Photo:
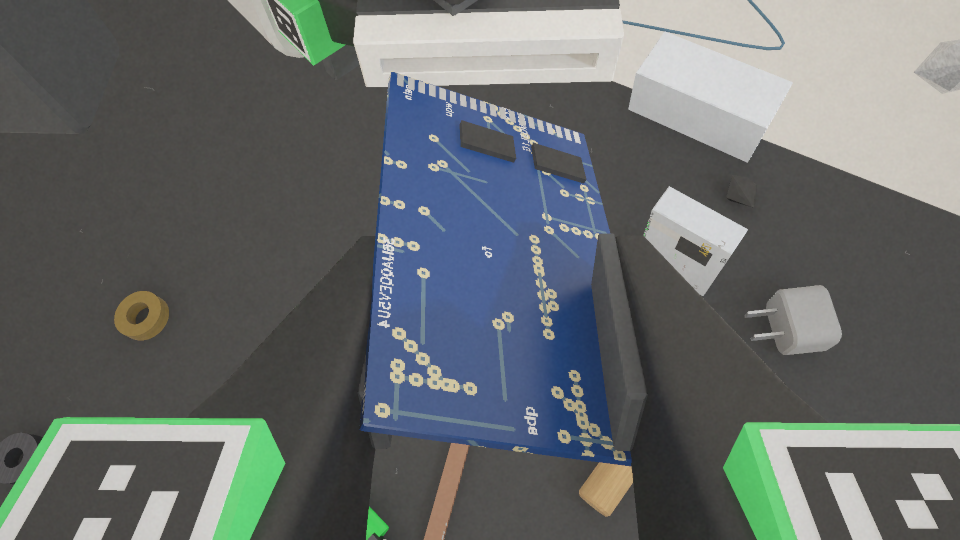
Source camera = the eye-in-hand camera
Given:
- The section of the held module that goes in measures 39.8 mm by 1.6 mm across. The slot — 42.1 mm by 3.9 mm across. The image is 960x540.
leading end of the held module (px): (491, 107)
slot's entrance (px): (488, 63)
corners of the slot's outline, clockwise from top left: (379, 59), (598, 53), (595, 68), (383, 73)
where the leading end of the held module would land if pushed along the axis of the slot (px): (490, 67)
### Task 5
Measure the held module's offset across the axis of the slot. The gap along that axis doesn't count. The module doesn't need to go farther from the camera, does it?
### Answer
No, it doesn't.
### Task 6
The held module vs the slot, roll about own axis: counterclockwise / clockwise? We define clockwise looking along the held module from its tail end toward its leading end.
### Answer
clockwise
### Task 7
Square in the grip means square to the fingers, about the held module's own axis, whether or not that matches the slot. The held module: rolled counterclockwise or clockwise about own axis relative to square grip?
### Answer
clockwise
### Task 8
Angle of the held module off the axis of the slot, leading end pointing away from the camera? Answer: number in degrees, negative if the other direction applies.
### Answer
16
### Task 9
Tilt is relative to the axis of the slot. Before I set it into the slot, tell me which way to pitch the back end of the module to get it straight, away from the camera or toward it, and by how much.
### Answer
Away from the camera by 16°
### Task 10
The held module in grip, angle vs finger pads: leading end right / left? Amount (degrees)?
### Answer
left, 4°
